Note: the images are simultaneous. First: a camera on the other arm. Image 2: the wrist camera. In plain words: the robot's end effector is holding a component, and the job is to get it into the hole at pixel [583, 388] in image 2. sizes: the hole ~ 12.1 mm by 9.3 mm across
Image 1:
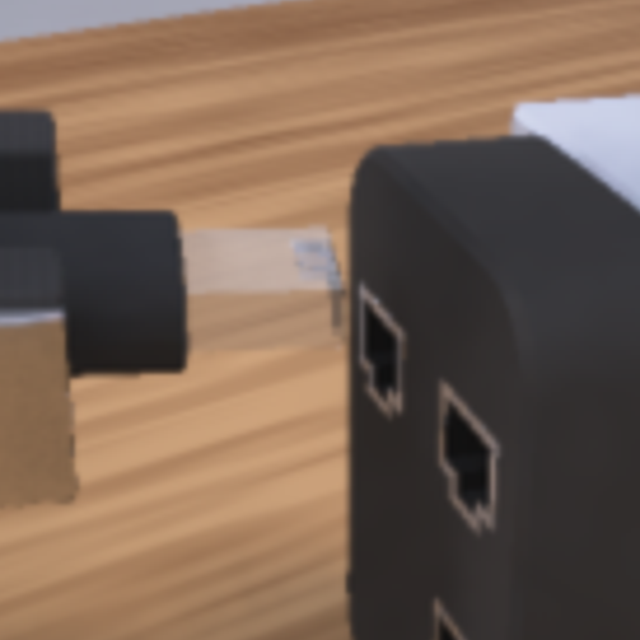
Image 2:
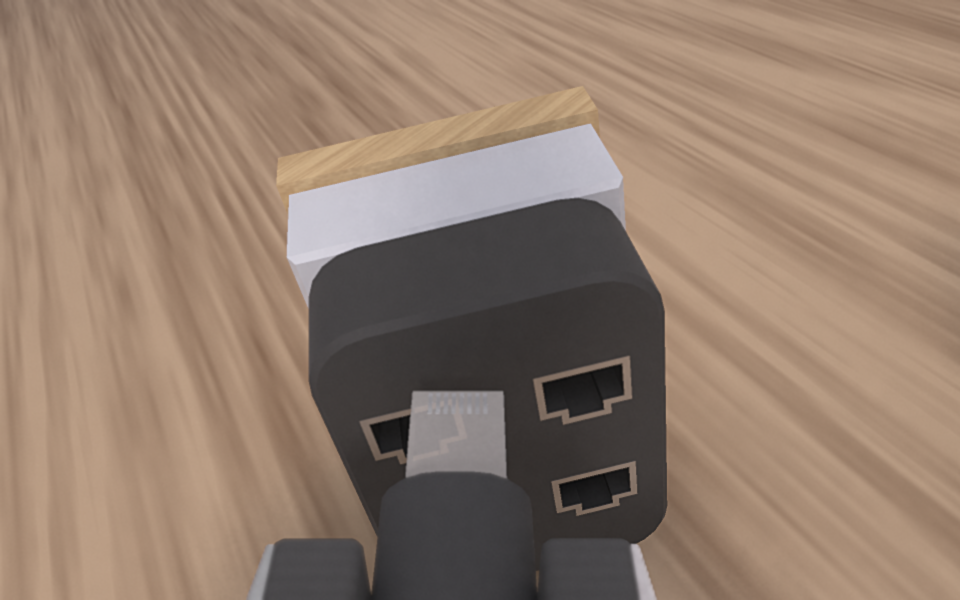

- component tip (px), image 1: [335, 286]
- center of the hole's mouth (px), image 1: [467, 454]
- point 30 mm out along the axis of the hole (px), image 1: [153, 499]
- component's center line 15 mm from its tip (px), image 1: [181, 290]
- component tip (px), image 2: [458, 407]
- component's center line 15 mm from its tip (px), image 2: [456, 504]
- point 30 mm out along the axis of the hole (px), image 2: [652, 570]
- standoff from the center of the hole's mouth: 7.4 mm
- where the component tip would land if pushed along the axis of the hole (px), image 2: [450, 368]
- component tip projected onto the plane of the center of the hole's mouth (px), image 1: [405, 278]

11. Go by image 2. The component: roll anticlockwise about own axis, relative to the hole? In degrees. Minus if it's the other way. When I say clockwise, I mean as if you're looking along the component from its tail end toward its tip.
-10

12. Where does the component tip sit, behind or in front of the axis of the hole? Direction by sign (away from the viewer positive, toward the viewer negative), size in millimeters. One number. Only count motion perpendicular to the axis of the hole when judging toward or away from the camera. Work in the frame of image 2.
-11.9

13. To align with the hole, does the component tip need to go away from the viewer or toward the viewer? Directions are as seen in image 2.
away

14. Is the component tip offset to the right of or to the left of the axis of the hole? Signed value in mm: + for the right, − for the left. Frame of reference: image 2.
-17.5

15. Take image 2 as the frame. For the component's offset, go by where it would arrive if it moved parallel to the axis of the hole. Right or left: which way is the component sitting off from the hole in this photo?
left

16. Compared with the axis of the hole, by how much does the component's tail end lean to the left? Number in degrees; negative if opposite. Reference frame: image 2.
9

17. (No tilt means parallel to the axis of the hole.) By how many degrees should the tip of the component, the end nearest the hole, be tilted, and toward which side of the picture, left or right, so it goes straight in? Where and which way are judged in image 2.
9° to the left

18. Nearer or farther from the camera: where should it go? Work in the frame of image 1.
nearer

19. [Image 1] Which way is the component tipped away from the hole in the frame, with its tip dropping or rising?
dropping

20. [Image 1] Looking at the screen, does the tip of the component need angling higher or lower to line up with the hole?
Higher
